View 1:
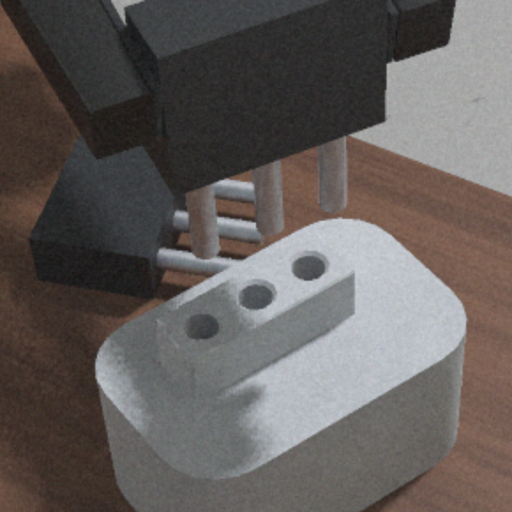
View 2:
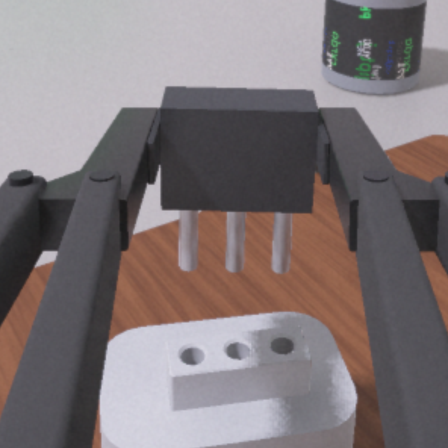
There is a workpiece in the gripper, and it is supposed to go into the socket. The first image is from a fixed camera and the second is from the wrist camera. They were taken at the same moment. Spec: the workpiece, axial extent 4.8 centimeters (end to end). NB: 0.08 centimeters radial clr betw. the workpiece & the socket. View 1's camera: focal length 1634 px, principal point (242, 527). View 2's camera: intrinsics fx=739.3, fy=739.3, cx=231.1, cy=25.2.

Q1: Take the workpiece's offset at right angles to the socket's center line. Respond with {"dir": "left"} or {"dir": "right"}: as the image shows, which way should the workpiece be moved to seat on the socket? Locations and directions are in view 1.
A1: {"dir": "left"}
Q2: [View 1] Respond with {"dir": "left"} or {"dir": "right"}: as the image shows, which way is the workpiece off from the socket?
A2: {"dir": "right"}
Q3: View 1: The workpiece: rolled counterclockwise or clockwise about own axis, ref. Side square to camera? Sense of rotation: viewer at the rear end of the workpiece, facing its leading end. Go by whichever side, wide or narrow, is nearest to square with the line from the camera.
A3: Counterclockwise
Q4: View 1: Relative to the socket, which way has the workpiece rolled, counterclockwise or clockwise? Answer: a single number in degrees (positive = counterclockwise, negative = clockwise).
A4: -11
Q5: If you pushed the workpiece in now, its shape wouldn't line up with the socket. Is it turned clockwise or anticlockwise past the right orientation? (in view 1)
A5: It's turned clockwise past it.
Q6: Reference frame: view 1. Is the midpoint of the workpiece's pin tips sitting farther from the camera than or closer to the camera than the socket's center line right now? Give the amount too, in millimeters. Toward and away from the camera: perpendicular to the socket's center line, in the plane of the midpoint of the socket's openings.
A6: 5 mm closer
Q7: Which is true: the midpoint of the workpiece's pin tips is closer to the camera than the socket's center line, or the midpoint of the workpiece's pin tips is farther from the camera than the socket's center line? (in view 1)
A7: Closer
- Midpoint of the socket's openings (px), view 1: (255, 294)
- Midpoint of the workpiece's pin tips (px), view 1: (269, 226)
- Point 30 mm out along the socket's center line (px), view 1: (246, 170)
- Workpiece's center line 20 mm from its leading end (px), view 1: (264, 136)
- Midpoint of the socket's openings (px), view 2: (238, 348)
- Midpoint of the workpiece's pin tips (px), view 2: (234, 266)
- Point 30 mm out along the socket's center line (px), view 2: (240, 251)
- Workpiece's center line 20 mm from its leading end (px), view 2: (236, 199)
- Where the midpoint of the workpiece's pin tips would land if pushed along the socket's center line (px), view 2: (233, 333)
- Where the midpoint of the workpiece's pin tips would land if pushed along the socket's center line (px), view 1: (274, 311)
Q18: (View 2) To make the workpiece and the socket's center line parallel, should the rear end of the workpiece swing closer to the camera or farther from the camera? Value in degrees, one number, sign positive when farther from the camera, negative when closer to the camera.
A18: -1
